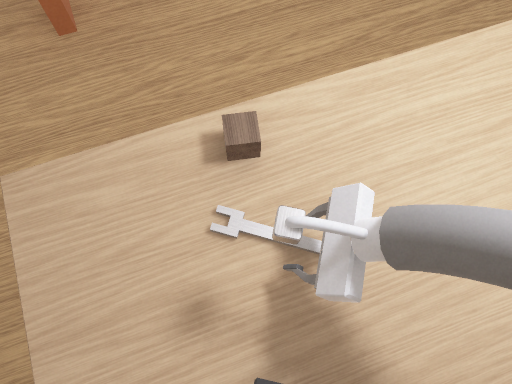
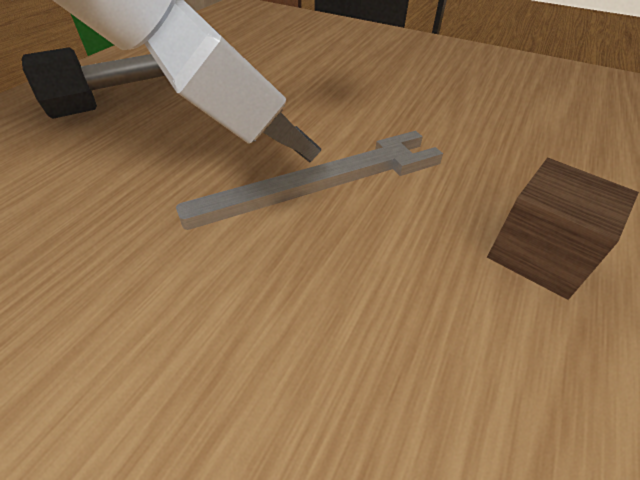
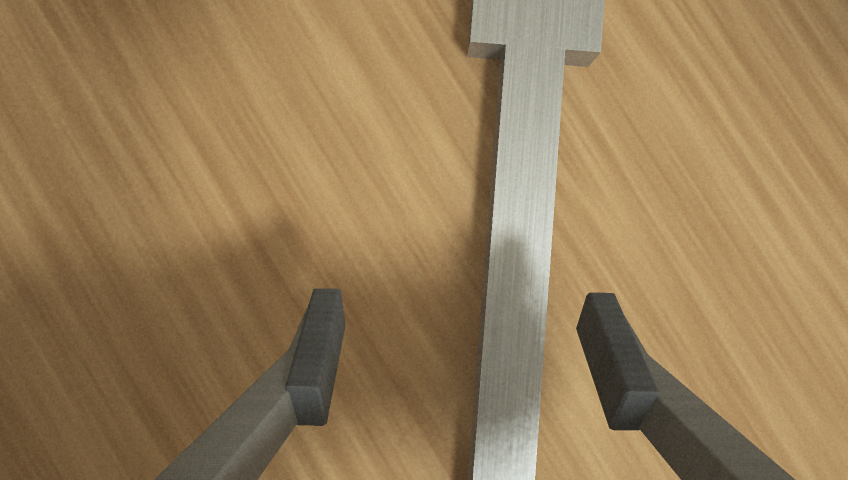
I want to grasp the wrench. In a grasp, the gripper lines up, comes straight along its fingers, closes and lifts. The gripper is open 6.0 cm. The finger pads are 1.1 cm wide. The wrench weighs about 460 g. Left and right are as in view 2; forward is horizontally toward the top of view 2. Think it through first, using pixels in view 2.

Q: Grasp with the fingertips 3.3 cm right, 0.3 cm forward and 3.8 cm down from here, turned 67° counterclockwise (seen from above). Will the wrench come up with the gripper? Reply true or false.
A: Open fingertips: (298, 171) and (365, 167)
Their height above the table: 0.4 cm
Way in: a finger hits the wrench at (298, 174).
Answer: false
